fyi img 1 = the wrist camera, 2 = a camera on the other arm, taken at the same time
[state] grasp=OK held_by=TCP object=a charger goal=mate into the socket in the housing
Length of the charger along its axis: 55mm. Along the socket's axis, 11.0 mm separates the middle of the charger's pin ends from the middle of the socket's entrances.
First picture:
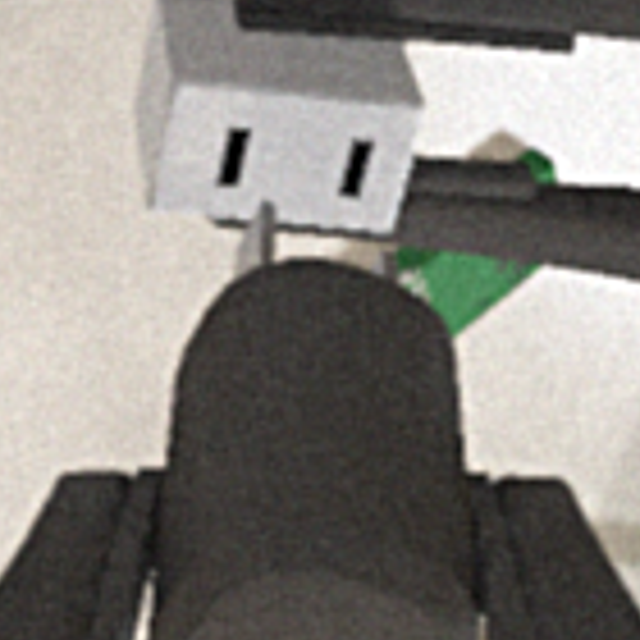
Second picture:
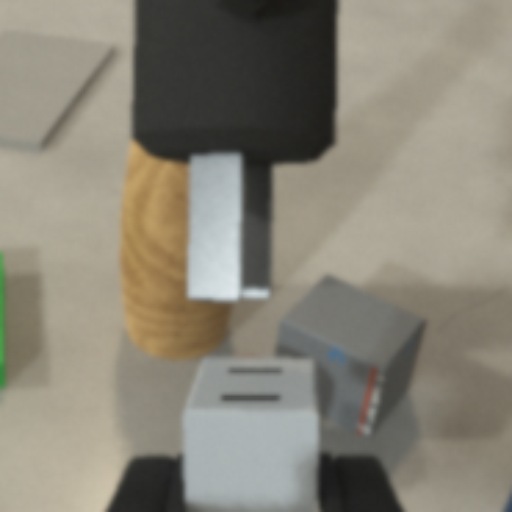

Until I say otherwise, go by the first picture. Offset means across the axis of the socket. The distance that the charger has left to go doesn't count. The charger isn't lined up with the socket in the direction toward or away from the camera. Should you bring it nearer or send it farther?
Nearer

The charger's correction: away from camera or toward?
Toward the camera.

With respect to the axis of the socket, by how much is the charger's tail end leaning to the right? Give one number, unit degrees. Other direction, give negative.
-8.2

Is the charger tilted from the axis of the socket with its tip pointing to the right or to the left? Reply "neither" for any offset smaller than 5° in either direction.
Right

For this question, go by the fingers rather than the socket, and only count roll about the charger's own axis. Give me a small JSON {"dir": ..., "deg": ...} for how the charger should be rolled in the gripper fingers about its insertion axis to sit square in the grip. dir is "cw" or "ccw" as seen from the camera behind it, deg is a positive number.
{"dir": "ccw", "deg": 25.8}

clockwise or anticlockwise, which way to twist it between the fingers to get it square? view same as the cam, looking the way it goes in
anticlockwise

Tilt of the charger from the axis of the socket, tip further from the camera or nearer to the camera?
Further

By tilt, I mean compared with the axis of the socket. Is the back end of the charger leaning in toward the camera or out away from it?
toward

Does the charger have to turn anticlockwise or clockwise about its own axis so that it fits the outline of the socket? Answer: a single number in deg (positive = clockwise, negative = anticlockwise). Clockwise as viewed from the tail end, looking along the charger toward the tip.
-14.3

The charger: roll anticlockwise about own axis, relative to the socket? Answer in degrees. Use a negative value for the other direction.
-14.3

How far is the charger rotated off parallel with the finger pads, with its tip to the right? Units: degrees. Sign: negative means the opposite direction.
0.0
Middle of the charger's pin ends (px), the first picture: (316, 248)
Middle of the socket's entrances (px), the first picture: (295, 163)
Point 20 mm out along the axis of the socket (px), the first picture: (326, 283)
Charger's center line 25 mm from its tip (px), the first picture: (314, 412)
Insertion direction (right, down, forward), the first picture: [-0.14, -0.70, 0.70]
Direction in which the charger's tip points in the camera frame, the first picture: [0.02, -0.67, 0.74]
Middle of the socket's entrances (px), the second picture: (252, 383)
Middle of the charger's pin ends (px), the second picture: (231, 300)
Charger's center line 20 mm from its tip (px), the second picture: (234, 139)
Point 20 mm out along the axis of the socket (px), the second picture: (252, 227)
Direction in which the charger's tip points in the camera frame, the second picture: [-0.02, 0.98, 0.21]
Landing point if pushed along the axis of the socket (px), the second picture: (232, 385)
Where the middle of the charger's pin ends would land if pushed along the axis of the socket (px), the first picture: (299, 184)
